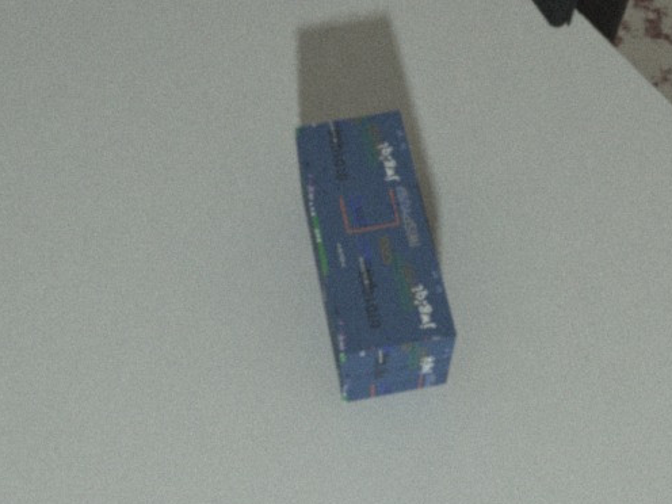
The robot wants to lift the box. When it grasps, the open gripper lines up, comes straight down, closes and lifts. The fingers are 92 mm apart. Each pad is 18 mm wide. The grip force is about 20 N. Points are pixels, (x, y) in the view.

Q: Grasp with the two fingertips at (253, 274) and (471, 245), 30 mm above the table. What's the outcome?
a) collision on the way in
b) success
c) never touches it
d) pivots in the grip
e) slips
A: b
